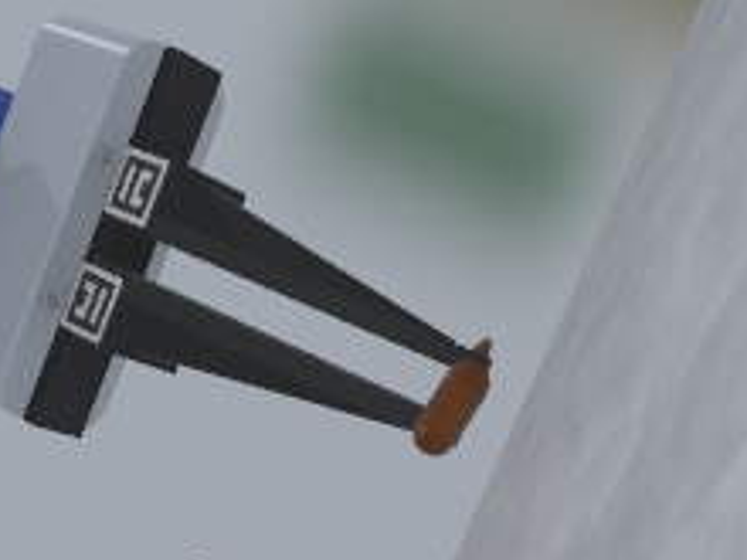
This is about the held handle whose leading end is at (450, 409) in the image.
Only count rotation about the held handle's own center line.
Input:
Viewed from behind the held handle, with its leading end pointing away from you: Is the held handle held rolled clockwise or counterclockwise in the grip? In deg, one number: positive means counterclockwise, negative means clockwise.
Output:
10
